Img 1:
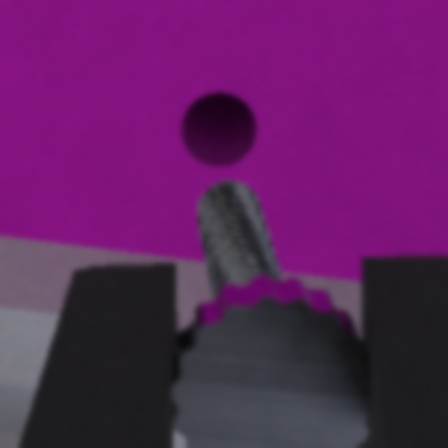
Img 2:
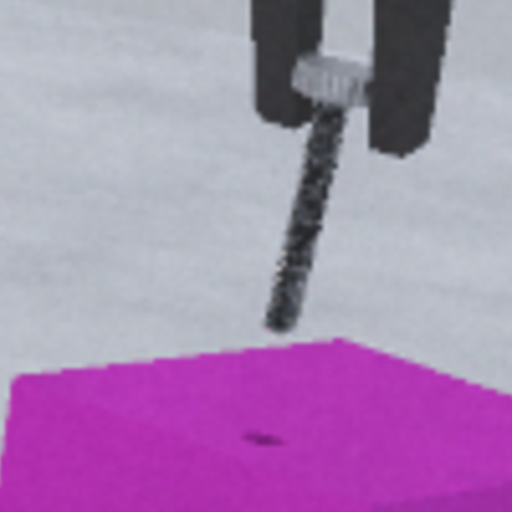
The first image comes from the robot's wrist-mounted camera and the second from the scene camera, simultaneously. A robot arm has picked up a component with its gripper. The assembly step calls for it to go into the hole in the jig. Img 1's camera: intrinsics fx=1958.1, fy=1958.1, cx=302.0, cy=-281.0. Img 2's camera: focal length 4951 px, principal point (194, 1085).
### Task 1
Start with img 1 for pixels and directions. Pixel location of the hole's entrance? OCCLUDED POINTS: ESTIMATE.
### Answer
(219, 129)
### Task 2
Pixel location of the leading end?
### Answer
(228, 209)
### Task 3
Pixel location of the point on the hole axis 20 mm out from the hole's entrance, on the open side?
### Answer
(216, 221)
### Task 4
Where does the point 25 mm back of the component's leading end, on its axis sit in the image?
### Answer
(265, 362)
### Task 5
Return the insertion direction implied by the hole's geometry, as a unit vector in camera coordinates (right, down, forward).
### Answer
[-0.03, -0.06, 1.00]
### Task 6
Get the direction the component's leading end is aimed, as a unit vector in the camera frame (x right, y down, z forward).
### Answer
[-0.11, -0.05, 0.99]
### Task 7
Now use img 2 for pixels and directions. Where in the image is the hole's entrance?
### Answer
(262, 439)
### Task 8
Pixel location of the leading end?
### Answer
(278, 330)
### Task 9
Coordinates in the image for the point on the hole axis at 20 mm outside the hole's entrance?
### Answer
(292, 261)
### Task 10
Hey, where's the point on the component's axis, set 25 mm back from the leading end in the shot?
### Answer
(332, 107)
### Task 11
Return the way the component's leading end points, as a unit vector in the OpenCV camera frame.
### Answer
[-0.22, 0.90, 0.39]
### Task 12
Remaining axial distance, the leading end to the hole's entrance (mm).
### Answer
12.6 mm
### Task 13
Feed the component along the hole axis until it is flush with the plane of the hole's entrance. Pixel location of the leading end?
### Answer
(260, 443)
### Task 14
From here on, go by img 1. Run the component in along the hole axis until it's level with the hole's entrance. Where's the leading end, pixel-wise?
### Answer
(228, 152)
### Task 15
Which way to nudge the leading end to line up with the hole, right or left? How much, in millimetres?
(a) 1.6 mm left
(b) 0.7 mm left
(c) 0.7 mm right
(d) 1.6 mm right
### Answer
b
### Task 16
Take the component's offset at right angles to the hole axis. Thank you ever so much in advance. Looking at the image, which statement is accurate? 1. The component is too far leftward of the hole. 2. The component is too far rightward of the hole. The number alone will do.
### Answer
2
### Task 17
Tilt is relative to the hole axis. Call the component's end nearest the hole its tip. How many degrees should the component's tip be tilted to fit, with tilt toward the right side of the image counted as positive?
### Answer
4°
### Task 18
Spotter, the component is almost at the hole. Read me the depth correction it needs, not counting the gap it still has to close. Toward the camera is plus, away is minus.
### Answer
+1.6 mm
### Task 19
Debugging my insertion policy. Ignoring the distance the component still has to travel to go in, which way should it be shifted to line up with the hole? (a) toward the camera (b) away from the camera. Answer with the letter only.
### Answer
a
